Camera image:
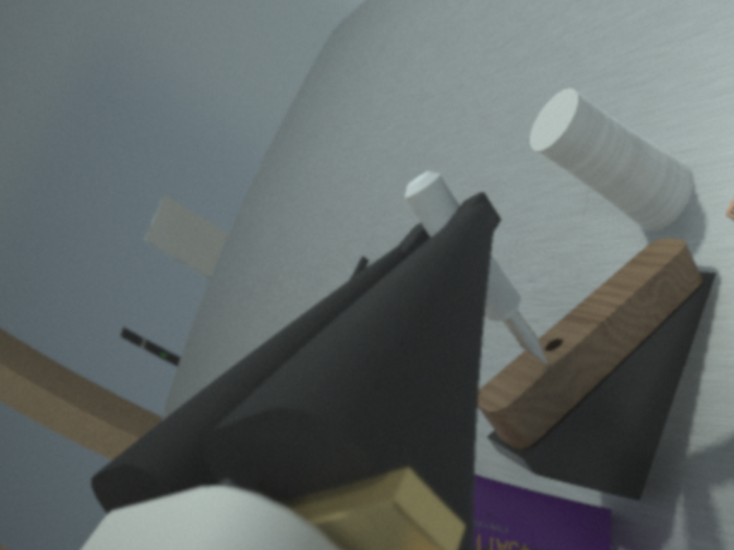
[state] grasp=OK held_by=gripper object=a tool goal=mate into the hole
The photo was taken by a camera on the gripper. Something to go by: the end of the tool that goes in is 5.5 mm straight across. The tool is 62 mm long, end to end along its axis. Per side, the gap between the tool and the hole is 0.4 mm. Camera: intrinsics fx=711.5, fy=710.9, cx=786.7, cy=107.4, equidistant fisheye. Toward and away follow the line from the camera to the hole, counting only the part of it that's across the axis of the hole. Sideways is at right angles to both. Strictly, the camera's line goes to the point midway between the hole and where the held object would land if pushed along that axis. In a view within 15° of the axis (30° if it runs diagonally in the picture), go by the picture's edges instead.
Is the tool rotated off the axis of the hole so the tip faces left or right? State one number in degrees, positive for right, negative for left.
+5

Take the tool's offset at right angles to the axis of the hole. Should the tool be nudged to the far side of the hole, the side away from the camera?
Yes

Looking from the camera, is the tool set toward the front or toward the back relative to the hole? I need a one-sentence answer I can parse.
It is set toward the front.

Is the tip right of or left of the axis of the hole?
Left

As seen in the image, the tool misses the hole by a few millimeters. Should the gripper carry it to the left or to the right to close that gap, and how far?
To the right, 5.0 mm
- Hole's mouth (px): [553, 344]
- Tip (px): [545, 363]
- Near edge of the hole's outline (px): [556, 348]
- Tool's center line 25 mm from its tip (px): [494, 294]
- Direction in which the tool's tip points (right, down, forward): [0.42, 0.86, 0.30]
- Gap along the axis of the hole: 1.6 mm
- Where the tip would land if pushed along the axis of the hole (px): [548, 367]
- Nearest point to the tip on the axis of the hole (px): [551, 340]
